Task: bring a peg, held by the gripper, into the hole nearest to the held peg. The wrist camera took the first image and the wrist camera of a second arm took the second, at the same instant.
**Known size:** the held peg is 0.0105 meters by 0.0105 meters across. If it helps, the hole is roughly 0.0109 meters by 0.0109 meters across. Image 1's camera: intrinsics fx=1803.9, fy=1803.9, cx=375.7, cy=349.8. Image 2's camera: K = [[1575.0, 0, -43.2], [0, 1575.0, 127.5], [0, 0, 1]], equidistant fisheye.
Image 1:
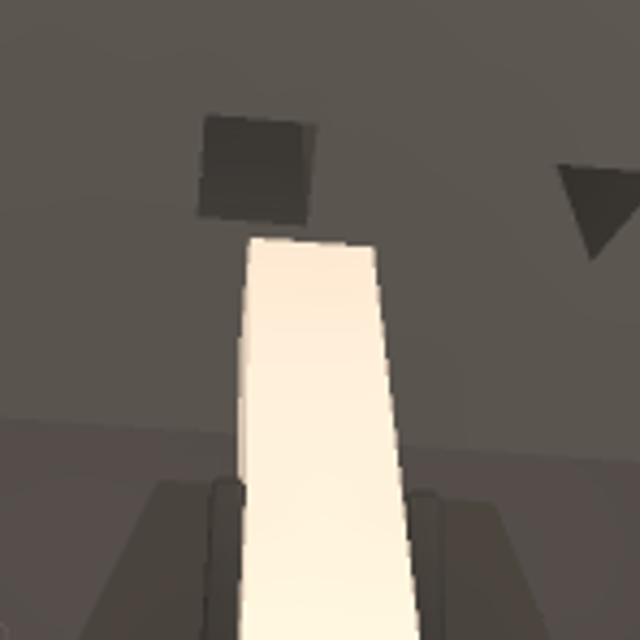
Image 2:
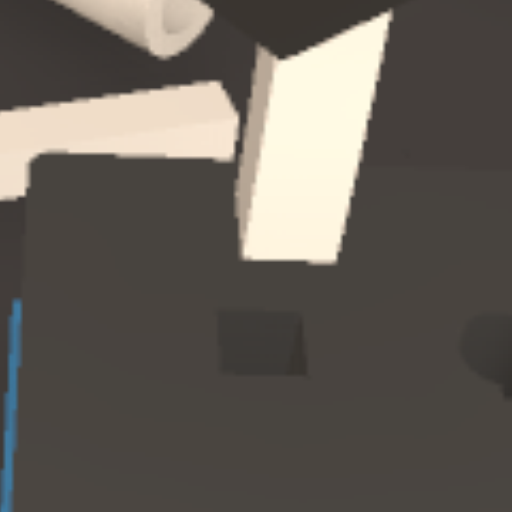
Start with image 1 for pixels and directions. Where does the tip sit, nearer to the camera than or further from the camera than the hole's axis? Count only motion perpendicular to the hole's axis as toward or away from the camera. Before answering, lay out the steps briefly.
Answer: Image 1: tip at (305, 297), hole at (256, 171)
Image 2: tip at (284, 227), hole at (261, 342)
Let g be the gap along the axis, d the offset away from image 1's camera, and s the offset to the right in image 1
s ≈ 4.3 mm
In image 1 it looks 10.7 mm out along the axis: 0.4 g + 0.92 d - 0.03 s = 10.7
In image 2 it looks 13.0 mm out along the axis: 0.68 g - 0.23 d - 0.69 s = 13.0
Solving: g = 23.9 mm, d = 1.4 mm
=> further
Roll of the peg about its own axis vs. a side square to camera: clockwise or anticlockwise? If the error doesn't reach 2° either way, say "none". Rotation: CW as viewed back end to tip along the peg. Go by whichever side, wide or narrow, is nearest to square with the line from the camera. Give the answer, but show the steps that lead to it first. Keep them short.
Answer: Across its tip, its midline runs from (245, 292) to (365, 302)
Square to the camera, that would run from (244, 299) to (366, 294)
So it's rolled about 8° clockwise
=> clockwise
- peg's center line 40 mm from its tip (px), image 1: (317, 571)
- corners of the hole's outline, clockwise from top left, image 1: (204, 114), (317, 124), (306, 226), (196, 217)
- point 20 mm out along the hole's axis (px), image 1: (255, 261)
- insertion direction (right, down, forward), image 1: [-0.05, -0.48, 0.87]
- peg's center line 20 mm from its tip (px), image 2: (311, 87)
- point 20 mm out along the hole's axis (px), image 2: (285, 226)
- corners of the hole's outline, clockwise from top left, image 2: (216, 308), (300, 311), (308, 376), (220, 373)
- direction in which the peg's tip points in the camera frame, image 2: [0.00, 0.76, 0.65]
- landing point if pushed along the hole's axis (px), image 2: (255, 368)
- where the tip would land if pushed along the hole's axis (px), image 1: (300, 184)
